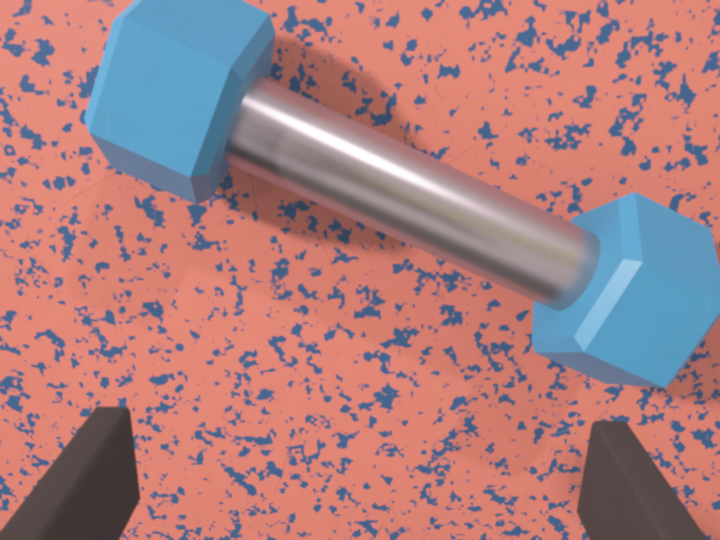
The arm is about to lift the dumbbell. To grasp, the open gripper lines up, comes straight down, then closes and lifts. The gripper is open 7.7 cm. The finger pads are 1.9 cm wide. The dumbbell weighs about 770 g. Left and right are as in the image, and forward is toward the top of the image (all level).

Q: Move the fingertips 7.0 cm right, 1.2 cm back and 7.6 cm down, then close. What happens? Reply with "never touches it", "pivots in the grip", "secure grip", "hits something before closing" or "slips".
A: pivots in the grip
